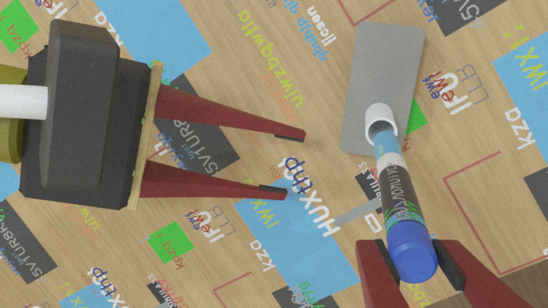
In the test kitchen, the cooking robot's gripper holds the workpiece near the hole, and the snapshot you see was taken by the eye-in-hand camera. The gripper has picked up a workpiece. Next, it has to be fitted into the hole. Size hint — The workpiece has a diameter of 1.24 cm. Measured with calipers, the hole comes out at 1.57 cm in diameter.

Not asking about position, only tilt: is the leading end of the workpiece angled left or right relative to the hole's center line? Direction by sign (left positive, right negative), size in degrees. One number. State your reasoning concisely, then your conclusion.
Leading end at (382, 128)
50 mm back along its center line: (388, 153)
If it were straight, that would be at (386, 153)
The difference has a component of 1.9 px right
At about 2.16 px/mm, that's 1.9 / 2.16 = 0.9 mm
Its rear end leans asin(0.9 / 50) = 1° that way, so its leading end points left
Answer: 1
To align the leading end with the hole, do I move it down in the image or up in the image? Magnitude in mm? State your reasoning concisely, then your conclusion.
Leading end at (382, 128), hole at (381, 132)
Gap along the axis ≈ 7.3 mm
Pushed straight in, it lands at (382, 125)
Its miss has a component of 7.2 px up in the image
Scale that way ≈ 1.62 px/mm
Offset = 7.2 / 1.62 = 4.4 mm
Answer: Down, 4.4 mm
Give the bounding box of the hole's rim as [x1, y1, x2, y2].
[367, 119, 394, 145]
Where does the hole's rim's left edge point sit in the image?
(367, 132)
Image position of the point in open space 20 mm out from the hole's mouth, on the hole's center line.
(382, 141)
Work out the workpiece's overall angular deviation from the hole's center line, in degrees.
1°
